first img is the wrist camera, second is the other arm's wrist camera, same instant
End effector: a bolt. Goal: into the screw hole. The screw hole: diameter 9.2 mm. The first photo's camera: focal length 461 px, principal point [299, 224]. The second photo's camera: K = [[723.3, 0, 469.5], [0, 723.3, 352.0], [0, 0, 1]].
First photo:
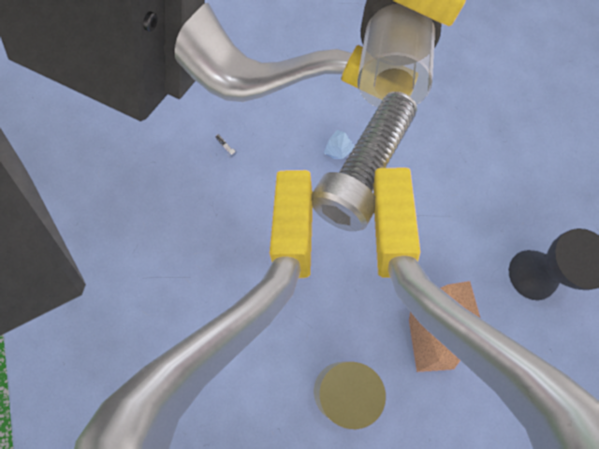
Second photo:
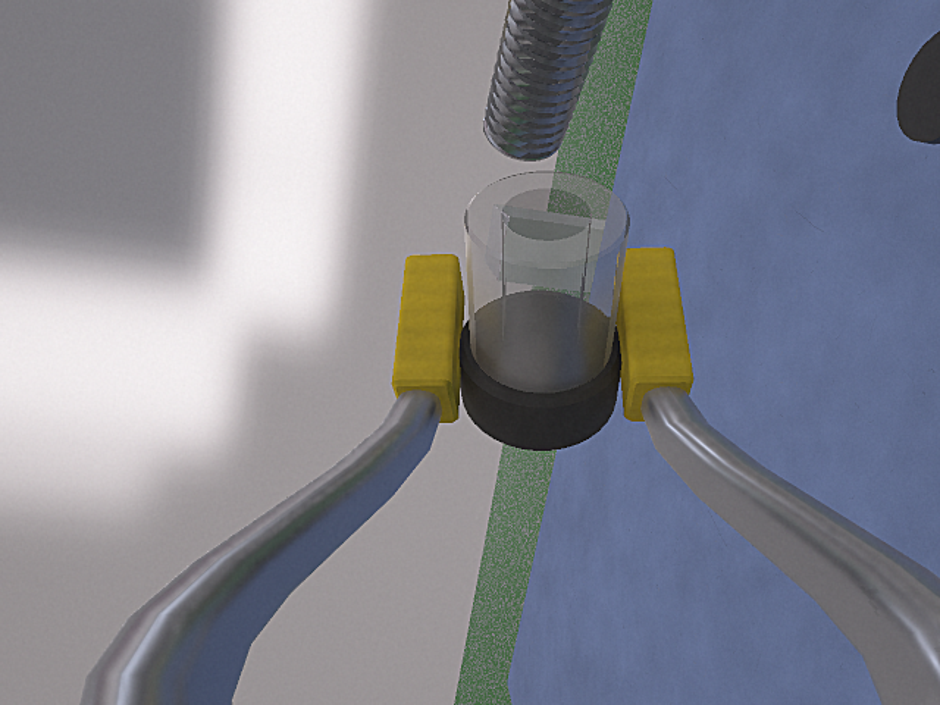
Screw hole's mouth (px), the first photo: [394, 84]
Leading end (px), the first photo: [400, 104]
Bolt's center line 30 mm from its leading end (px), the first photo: [336, 214]
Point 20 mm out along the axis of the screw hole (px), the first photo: [386, 150]
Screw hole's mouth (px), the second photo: [546, 213]
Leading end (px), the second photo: [523, 131]
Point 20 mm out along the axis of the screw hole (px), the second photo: [556, 10]
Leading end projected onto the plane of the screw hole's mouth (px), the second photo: [521, 206]
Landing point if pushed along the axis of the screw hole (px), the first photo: [403, 78]
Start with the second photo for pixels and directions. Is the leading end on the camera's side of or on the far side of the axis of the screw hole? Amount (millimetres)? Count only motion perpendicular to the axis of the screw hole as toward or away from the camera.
Far side, 1 mm
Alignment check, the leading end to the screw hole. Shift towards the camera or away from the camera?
Towards
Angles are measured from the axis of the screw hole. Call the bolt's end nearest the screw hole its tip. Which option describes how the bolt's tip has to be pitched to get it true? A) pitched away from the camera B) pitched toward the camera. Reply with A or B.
B
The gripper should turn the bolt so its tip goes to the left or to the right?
So the tip goes to the right.
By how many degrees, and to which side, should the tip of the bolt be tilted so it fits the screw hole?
11° to the right
